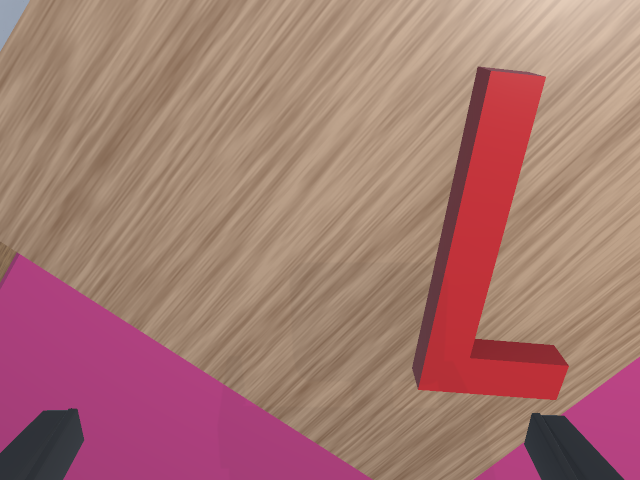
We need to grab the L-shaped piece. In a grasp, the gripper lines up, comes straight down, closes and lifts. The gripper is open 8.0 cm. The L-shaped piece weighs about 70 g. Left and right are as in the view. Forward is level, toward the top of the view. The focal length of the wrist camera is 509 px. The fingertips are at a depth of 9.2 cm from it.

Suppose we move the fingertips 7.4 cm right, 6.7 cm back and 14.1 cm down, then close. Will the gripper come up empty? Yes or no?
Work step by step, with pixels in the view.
Open fingertips: (381, 314) and (544, 316)
Their height above the table: 1.0 cm
Way in: clear.
The fingers overlap it by 0.7 cm from their tips.
Width at the pads: 2.1 cm
Once gripped, the pads press on it head-on.
Weight: about 70 g
Center of mass: (478, 279), 2.1 cm horizontally from the middle of where it's gripped
The pads can hold that.
Answer: No

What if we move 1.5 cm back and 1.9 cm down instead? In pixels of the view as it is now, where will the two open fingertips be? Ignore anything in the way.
(129, 413) and (484, 416)

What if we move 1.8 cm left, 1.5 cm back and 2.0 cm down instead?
(49, 411) and (403, 415)
